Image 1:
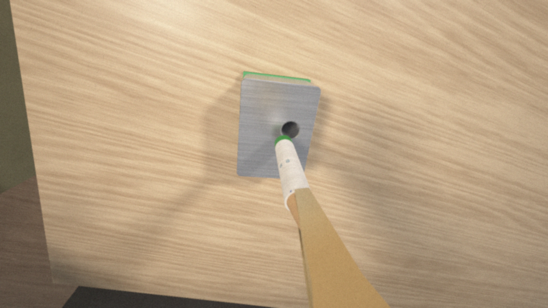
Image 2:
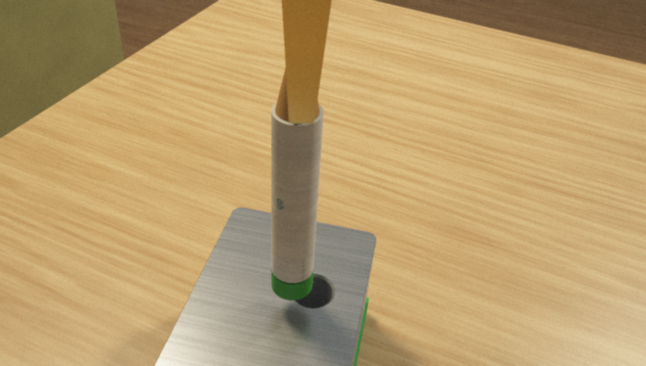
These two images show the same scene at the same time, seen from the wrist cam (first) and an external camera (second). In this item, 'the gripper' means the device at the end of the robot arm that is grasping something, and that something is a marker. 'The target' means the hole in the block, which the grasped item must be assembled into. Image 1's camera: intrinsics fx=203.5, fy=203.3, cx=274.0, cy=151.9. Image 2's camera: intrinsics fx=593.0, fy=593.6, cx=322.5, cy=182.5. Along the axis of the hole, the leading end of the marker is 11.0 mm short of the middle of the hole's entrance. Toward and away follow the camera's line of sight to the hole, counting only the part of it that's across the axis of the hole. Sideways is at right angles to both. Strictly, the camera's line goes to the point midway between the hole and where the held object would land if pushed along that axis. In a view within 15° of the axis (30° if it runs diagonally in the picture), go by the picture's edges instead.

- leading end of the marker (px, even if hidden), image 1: x=283, y=143

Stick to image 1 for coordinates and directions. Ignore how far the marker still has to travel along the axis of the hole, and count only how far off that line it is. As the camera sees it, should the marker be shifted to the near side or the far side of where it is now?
the near side

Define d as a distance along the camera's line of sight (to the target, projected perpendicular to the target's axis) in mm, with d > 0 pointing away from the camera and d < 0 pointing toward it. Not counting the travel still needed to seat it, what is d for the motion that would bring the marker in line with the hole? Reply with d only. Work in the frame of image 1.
-4.8
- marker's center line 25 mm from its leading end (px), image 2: x=293, y=241
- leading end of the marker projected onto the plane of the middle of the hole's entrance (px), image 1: x=281, y=138
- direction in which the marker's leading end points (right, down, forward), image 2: [-0.05, 0.77, 0.64]
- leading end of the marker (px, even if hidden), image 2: x=291, y=285
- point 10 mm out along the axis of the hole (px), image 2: x=313, y=274
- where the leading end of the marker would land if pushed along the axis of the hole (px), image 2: x=291, y=303
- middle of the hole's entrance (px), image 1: x=290, y=130

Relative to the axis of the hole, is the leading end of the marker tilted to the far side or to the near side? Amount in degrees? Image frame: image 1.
0°
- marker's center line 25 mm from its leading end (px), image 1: x=286, y=155
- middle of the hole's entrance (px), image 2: x=312, y=290

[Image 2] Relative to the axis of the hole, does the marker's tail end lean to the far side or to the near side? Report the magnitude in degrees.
0°
